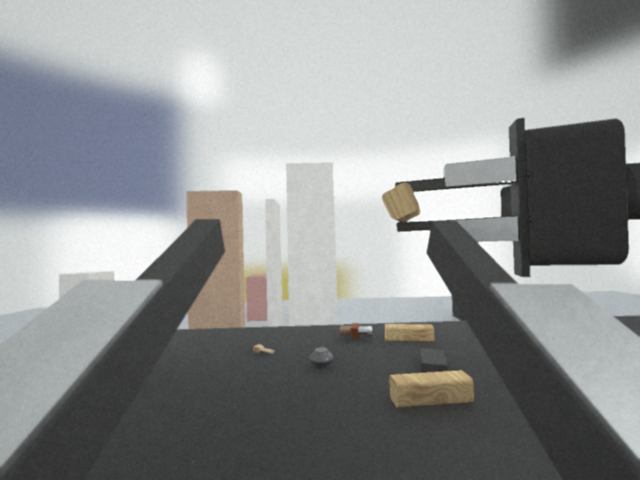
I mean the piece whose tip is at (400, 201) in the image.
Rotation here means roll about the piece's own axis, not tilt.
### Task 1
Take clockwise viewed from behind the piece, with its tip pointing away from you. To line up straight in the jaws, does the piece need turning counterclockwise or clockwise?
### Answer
Counterclockwise
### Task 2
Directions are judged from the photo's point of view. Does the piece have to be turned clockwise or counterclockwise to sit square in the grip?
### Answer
Clockwise
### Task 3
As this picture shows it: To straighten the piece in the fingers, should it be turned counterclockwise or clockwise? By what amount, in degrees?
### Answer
Clockwise, 23°
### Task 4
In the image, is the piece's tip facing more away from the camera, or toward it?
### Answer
Toward
